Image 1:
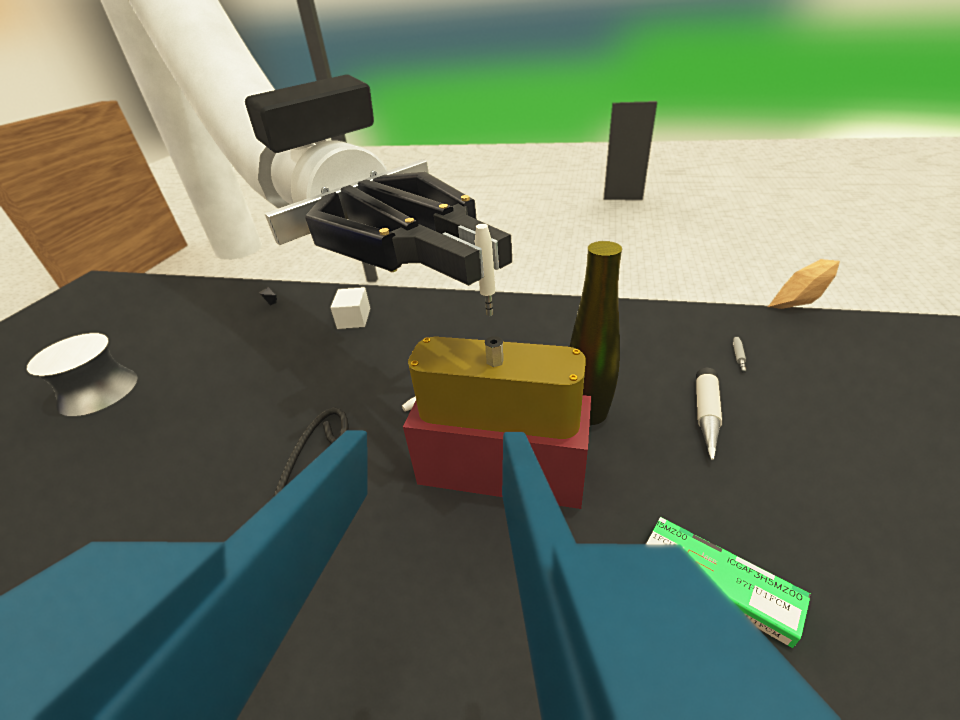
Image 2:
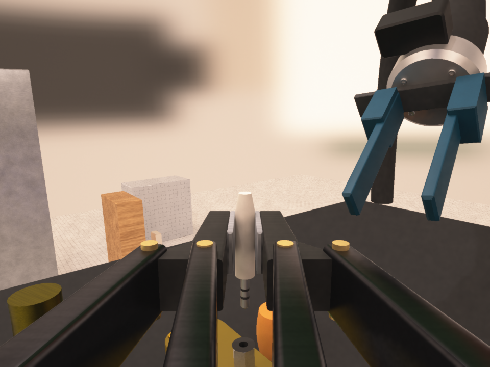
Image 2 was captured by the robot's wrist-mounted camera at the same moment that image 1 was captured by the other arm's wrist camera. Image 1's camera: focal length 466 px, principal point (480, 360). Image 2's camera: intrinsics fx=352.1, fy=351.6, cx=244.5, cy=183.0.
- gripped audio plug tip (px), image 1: (489, 314)
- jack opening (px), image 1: (493, 341)
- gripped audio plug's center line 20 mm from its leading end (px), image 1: (486, 280)
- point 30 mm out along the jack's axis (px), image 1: (490, 293)
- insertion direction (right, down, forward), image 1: [0.07, 0.78, 0.62]
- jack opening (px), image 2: (243, 344)
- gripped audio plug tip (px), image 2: (244, 307)
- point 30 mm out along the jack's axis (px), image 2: (241, 278)
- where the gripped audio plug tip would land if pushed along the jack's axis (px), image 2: (246, 345)
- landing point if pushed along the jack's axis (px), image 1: (491, 342)
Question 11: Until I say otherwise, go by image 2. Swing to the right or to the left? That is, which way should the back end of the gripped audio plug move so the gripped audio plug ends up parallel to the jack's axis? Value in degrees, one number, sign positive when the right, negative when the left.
-1.9
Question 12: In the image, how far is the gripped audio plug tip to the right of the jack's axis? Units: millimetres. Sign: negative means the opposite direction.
+1.2
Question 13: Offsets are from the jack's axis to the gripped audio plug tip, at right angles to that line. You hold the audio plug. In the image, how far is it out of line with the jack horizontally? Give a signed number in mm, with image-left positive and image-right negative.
-1.2 mm
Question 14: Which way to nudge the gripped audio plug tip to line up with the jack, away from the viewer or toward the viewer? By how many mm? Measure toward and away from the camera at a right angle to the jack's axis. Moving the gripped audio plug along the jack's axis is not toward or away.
0.4 mm away
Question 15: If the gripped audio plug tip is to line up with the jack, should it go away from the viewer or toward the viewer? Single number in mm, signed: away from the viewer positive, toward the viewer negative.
+0.4
